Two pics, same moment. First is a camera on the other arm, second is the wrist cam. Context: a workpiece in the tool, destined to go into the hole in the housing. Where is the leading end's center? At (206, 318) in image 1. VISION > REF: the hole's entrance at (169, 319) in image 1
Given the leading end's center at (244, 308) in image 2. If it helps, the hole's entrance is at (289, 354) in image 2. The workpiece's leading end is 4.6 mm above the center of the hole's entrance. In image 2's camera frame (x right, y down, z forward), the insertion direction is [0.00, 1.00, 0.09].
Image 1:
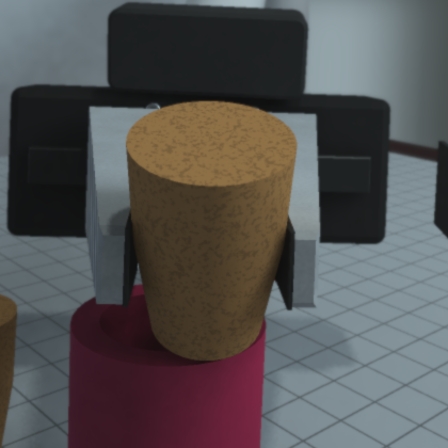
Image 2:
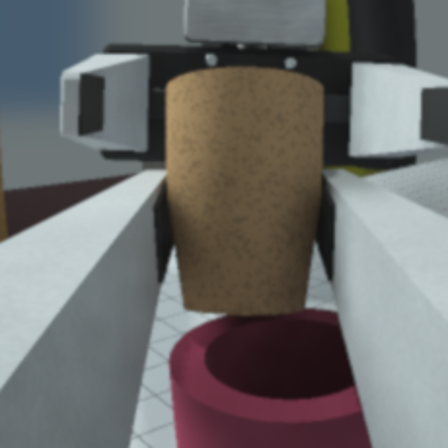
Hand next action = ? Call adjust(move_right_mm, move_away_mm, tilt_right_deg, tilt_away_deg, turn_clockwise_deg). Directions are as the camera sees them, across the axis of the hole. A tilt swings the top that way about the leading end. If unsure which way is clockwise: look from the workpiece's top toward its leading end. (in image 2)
adjust(8.0, -9.6, 0, -19, 0)
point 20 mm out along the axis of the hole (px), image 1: (172, 228)
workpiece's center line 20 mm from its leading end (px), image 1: (208, 237)
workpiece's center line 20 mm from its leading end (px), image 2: (244, 201)
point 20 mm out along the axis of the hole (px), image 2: (290, 246)
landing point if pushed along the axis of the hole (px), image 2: (245, 331)
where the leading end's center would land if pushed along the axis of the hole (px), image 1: (205, 340)
